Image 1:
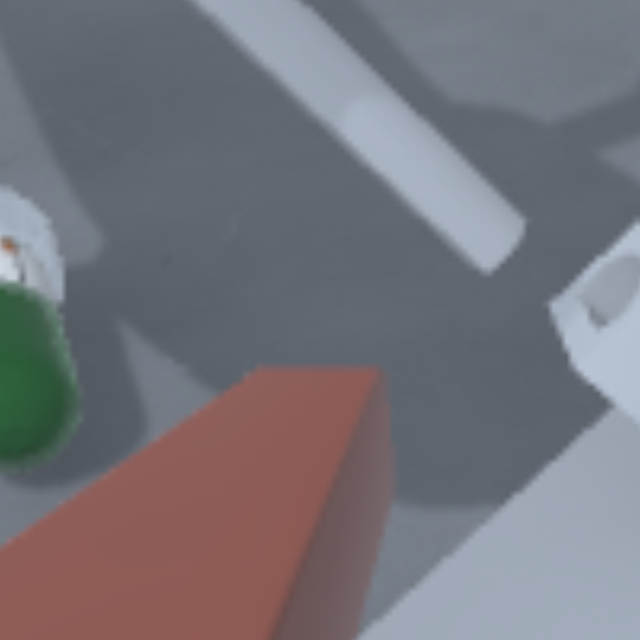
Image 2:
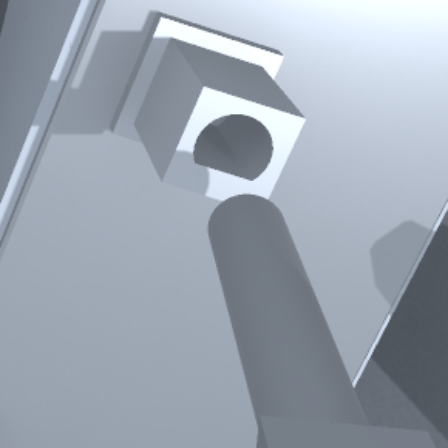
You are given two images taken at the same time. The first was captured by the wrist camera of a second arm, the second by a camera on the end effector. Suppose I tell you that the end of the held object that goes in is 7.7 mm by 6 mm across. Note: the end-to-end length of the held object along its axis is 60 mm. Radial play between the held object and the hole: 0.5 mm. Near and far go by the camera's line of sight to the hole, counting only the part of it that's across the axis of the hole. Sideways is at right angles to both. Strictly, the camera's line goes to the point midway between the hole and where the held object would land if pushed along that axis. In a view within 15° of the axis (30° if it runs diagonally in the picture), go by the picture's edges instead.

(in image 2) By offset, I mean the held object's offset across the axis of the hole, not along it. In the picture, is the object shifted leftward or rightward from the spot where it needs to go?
It's shifted leftward.

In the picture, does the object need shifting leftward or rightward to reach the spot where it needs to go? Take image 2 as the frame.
It needs shifting rightward.
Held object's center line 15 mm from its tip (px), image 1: (369, 130)
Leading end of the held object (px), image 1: (494, 250)
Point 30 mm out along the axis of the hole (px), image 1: (366, 76)
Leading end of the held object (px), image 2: (246, 229)

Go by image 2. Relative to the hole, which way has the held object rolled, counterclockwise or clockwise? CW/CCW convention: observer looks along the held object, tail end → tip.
Counterclockwise

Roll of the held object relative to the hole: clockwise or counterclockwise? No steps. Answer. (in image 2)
Counterclockwise

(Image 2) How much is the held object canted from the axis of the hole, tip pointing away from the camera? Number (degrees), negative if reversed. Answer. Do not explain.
7

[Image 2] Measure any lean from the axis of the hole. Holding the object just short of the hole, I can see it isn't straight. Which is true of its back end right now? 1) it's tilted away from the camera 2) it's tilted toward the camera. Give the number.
2

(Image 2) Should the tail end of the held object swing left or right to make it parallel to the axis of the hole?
Right

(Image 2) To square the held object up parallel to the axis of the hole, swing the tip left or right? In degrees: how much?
5 degrees left
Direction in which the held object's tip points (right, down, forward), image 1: [0.66, 0.65, 0.38]
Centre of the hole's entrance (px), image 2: (233, 150)
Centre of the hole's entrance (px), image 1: (608, 292)

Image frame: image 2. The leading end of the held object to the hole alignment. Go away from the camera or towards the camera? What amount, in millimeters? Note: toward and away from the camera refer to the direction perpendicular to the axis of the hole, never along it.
2 mm towards

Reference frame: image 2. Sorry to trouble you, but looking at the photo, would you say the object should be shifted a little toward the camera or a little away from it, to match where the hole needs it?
toward
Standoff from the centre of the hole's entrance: 11 mm
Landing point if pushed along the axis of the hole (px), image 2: (219, 182)
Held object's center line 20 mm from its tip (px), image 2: (279, 327)
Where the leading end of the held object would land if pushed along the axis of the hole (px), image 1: (577, 321)
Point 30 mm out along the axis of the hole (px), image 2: (328, 297)

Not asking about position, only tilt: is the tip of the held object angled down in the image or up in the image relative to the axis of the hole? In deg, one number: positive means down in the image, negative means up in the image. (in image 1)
3

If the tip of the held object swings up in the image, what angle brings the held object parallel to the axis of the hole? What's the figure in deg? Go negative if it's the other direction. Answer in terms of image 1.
3

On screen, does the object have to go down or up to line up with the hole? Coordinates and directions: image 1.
Up

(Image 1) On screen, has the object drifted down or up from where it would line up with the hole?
Down
